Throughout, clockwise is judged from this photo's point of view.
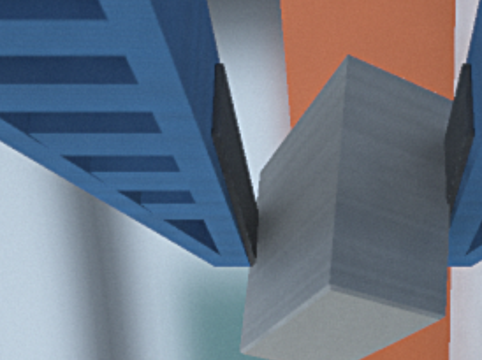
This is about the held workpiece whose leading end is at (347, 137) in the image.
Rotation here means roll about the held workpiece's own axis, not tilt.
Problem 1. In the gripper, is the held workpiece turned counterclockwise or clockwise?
clockwise
